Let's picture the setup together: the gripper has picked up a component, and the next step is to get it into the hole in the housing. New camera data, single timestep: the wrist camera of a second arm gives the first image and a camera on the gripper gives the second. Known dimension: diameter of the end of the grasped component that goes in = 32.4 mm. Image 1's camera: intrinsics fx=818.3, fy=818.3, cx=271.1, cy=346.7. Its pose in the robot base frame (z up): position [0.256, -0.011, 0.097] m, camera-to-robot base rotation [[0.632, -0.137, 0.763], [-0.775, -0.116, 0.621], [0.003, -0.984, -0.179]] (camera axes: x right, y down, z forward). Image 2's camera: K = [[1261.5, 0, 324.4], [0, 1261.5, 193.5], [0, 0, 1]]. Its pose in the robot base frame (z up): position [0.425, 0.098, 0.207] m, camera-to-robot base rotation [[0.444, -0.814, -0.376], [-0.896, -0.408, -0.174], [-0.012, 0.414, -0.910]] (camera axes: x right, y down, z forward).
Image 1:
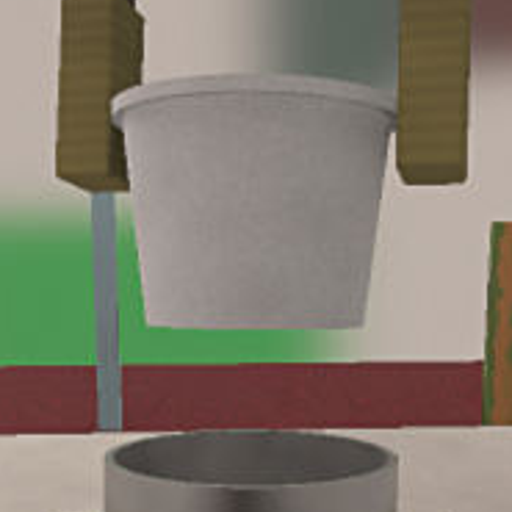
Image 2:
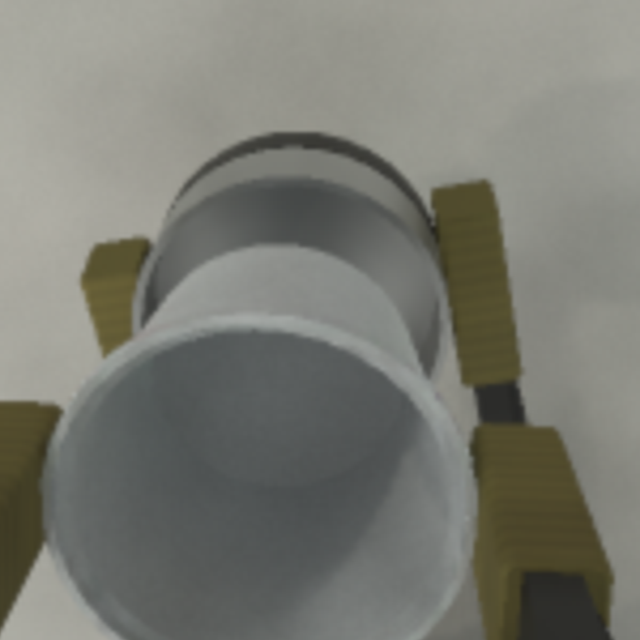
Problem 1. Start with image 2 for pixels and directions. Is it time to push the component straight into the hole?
Yes. It's lined up and straight, so guide it straight in.
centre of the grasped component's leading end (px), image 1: (255, 324)
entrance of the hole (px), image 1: (251, 453)
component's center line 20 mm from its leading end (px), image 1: (256, 190)
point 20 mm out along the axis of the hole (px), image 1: (252, 318)
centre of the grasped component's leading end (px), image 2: (279, 371)
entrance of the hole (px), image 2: (290, 328)
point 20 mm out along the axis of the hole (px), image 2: (281, 396)
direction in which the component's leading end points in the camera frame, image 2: [0.03, -0.31, 0.95]
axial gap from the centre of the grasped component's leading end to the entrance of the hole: 19.0 mm
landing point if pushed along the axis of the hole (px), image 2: (288, 308)
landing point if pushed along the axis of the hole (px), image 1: (254, 449)
